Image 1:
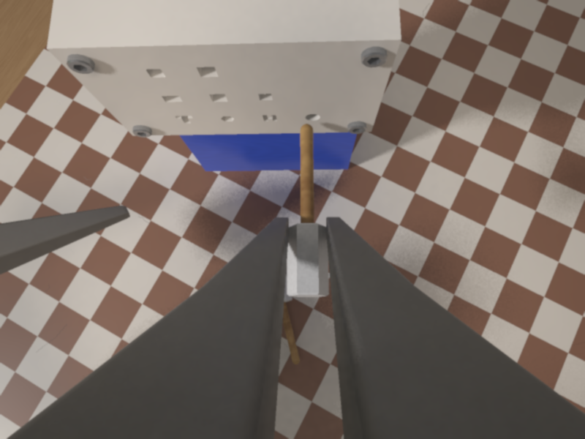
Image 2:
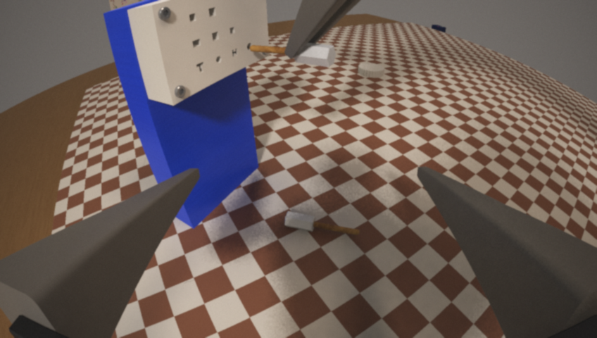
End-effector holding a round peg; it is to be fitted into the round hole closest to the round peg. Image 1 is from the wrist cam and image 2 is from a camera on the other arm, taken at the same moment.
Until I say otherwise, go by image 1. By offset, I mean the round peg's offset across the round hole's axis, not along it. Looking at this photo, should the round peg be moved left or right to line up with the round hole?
It should be moved right.

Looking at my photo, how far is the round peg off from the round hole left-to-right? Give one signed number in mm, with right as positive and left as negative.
-1.9 mm

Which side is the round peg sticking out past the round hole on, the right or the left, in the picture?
left
